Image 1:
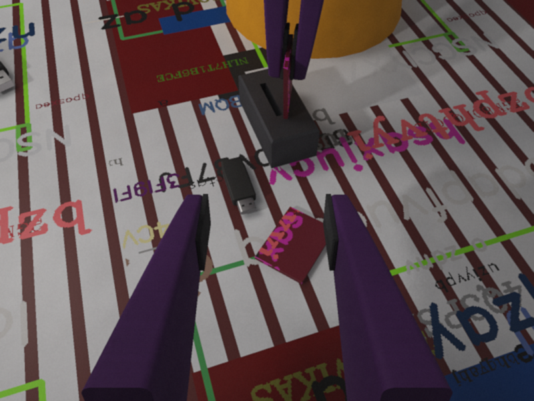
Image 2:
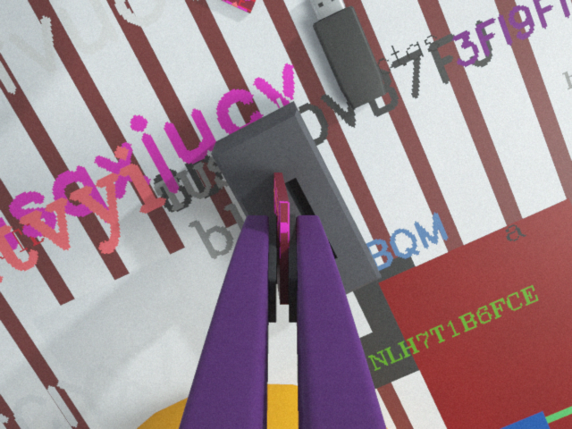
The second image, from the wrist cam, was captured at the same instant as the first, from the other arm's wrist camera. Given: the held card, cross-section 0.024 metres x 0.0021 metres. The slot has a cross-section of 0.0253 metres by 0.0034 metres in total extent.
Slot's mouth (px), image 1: (270, 99)
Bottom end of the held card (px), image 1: (287, 102)
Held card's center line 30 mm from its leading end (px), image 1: (288, 53)
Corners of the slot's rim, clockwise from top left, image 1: (259, 84), (265, 82), (282, 114), (276, 116)
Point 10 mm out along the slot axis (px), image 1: (271, 83)
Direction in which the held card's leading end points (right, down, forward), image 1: [0.03, 0.57, 0.82]
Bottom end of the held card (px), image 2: (278, 216)
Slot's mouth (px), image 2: (311, 221)
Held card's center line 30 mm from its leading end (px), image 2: (283, 251)
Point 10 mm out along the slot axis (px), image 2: (314, 232)
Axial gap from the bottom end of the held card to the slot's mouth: 0 mm
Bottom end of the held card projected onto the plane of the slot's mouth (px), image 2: (278, 216)
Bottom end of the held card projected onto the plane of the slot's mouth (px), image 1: (287, 102)
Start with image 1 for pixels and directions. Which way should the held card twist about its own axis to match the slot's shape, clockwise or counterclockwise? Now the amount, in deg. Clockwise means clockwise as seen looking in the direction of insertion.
Counterclockwise, 27°
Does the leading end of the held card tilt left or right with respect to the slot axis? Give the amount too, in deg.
Right, 2°
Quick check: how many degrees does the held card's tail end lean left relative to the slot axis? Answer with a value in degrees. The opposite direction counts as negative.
2
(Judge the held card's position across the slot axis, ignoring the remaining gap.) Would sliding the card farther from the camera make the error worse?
No
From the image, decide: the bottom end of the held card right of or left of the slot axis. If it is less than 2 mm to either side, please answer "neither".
Right
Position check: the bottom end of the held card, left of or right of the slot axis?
Right
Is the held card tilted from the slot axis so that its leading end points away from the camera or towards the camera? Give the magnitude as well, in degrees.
Away, 1°
